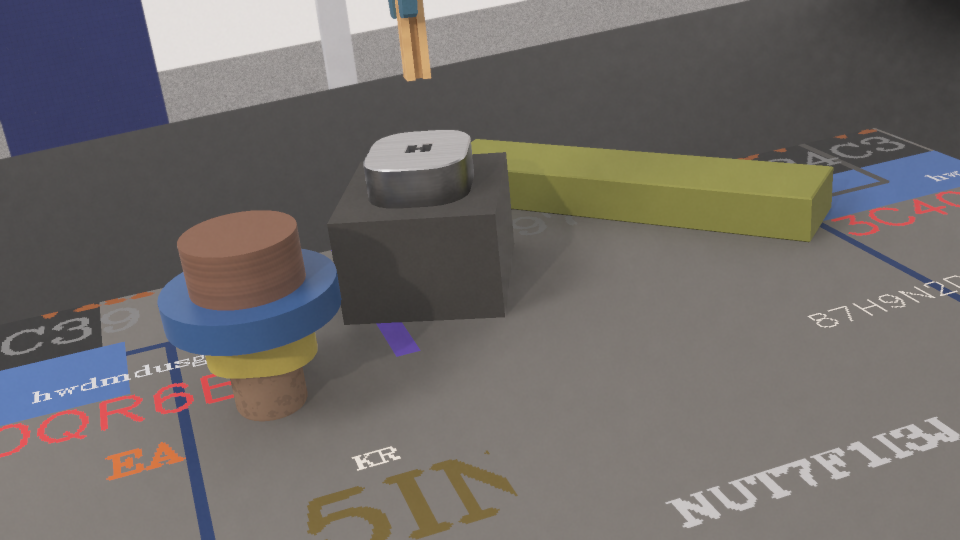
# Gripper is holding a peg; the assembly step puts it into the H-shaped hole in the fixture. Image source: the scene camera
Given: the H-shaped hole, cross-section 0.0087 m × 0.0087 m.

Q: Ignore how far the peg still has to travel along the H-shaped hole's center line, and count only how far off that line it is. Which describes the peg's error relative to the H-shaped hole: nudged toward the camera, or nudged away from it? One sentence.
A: It's nudged toward the camera.

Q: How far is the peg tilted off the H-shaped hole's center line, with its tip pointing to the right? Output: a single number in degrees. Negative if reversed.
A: -1

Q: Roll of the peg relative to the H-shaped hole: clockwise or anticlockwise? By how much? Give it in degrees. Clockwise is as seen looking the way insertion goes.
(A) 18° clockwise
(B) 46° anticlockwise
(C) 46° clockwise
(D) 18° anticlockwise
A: D

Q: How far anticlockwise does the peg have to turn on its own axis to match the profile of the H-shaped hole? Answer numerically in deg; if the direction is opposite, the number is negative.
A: -18

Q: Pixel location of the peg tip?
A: (417, 77)

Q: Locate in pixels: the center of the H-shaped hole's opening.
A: (418, 147)

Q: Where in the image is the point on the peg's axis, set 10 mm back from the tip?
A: (414, 47)

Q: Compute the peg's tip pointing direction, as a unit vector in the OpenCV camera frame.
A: [0.09, 0.93, 0.36]

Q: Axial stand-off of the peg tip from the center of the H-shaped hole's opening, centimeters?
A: 2.56 cm

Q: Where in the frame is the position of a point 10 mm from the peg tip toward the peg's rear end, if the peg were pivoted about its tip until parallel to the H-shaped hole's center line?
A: (413, 48)

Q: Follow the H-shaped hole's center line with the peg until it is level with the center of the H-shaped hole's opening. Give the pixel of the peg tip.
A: (426, 150)

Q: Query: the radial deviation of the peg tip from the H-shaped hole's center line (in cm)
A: 0.48
